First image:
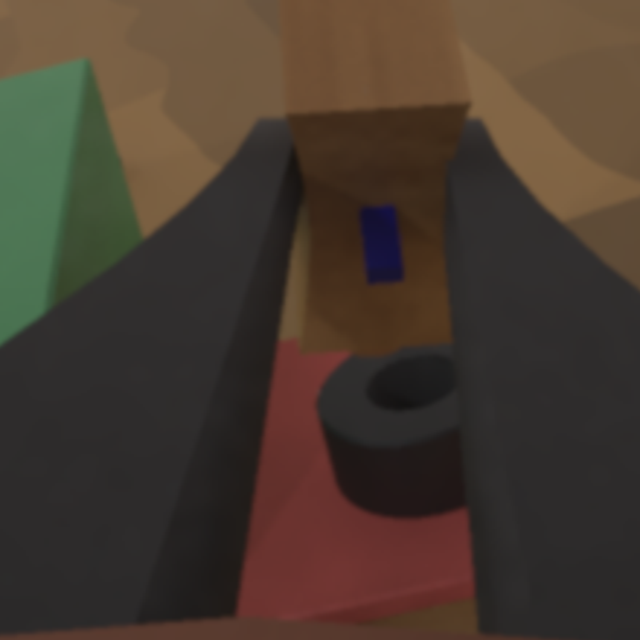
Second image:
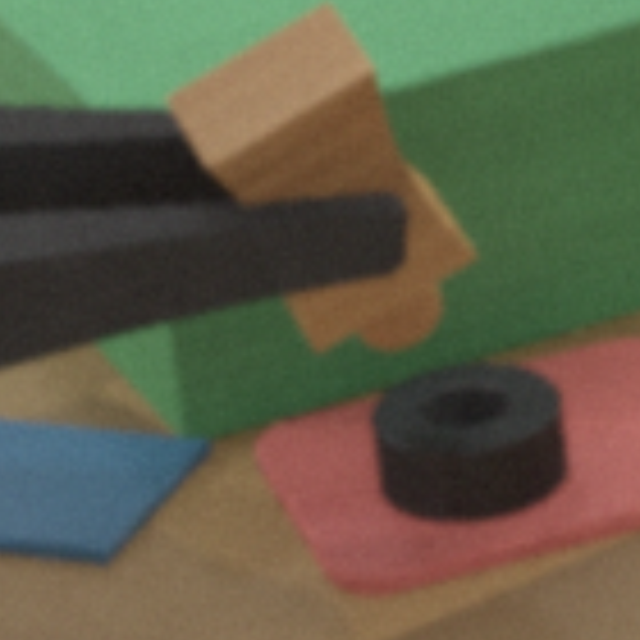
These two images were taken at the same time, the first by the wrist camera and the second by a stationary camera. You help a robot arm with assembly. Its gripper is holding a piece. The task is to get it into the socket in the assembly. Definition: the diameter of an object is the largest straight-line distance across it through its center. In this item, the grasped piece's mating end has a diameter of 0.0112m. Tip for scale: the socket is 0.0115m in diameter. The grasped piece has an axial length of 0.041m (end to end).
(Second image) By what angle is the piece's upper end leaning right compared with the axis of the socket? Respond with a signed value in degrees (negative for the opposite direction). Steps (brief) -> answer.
Tip at (403, 319)
30 mm back along its center line: (307, 150)
If it were straight, that would be at (375, 97)
The difference has a component of 73.8 px left
At about 8.37 px/mm, that's 73.8 / 8.37 = 8.8 mm
Its upper end leans asin(8.8 / 30) = 17° that way, so its tip points right
Answer: -17

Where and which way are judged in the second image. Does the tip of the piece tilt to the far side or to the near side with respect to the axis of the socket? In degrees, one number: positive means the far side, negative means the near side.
16

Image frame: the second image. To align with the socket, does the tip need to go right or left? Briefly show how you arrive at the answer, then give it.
Tip at (403, 319), socket at (466, 405)
Gap along the axis ≈ 12.2 mm
Pushed straight in, it lands at (414, 407)
Its miss has a component of 51.7 px left
Scale that way ≈ 8.06 px/mm
Offset = 51.7 / 8.06 = 6.4 mm
Answer: right

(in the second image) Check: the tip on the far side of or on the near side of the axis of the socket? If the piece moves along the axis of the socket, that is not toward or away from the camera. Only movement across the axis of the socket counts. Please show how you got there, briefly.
The second image: tip at (403, 319), socket at (466, 405)
The first image: tip at (371, 321), socket at (413, 380)
Let g be the gap along the axis, d the offset away from the second image's camera, and s the offset to the right in the second image
s ≈ -6.4 mm
In the second image it looks 11.3 mm out along the axis: 0.89 g + 0.46 d = 11.3
In the first image it looks -3.0 mm across the axis (right is positive): -0.95 d + 0.31 s = -3.0
Solving: g = 12.1 mm, d = 1.1 mm
Answer: far side

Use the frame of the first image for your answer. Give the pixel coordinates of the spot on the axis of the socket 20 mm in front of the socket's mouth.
(377, 230)

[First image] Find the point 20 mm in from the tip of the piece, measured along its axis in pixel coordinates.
(370, 192)

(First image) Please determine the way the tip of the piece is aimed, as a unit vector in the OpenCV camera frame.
[0.00, 0.80, 0.60]

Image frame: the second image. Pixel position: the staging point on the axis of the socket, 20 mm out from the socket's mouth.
(448, 260)

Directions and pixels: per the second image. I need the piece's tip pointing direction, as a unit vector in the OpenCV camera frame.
[0.35, 0.71, 0.62]

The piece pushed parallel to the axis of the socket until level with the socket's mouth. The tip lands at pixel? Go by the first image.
(394, 413)
